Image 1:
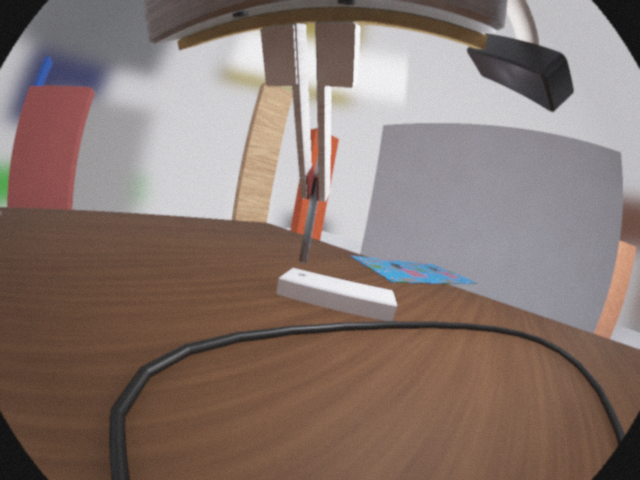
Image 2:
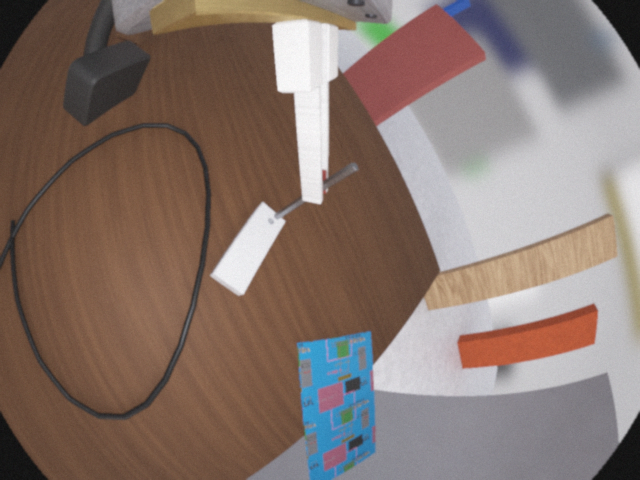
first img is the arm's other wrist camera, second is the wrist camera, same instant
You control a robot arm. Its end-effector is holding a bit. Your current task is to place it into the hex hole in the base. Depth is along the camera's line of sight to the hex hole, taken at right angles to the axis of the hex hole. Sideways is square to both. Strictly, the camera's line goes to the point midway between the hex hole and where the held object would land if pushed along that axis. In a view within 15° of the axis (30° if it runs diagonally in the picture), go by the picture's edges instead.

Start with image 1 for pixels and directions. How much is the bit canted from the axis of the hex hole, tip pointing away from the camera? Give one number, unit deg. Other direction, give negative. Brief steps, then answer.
If it were straight, the bit would be seen about 75° from end-on
It's seen about 78° from end-on
Its tail end leans 78 - 75 = 3° farther from the camera, so its tip points closer to the camera
=> -3

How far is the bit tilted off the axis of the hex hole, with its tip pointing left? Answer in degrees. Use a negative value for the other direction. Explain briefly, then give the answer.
Tip at (302, 262)
30 mm back along its center line: (312, 209)
If it were straight, that would be at (312, 209)
The difference has a component of 0.1 px left
At about 1.83 px/mm, that's 0.1 / 1.83 = 0.1 mm
Its tail end leans asin(0.1 / 30) = 0° that way
=> 0

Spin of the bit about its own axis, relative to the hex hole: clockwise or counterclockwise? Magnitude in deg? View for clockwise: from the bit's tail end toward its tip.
Hard to tell from this view: probably between 8° clockwise and 27° counterclockwise. I'd look again from closer, or from another side.

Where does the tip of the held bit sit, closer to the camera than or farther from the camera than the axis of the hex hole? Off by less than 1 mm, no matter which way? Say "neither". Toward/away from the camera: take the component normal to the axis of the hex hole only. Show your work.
Image 1: tip at (302, 262), hex hole at (301, 274)
Image 2: tip at (276, 216), hex hole at (271, 221)
Let g be the gap along the axis, d the offset away from image 1's camera, and s the offset to the right in image 1
s ≈ -0.5 mm
In image 1 it looks 7.1 mm out along the axis: 0.95 g + 0.31 d = 7.1
In image 2 it looks -0.1 mm across the axis (down is positive): 0.87 d + 0.5 s = -0.1
Solving: g = 7.4 mm, d = 0.2 mm
=> neither
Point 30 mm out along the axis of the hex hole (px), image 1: (310, 222)
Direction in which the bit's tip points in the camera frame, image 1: [-0.18, 0.98, 0.11]
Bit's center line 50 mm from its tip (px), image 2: (327, 183)
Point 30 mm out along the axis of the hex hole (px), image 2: (294, 203)
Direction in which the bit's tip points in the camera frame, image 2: [-0.67, 0.28, 0.69]
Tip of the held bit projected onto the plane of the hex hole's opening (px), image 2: (271, 220)
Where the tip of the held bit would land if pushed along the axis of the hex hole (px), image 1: (300, 274)

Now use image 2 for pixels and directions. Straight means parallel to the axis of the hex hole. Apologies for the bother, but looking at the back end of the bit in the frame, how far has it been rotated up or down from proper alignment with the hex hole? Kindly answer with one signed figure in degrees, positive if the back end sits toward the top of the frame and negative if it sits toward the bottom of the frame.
-2°

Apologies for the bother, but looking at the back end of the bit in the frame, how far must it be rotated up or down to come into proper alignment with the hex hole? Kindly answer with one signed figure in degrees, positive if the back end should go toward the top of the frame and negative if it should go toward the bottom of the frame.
+2°
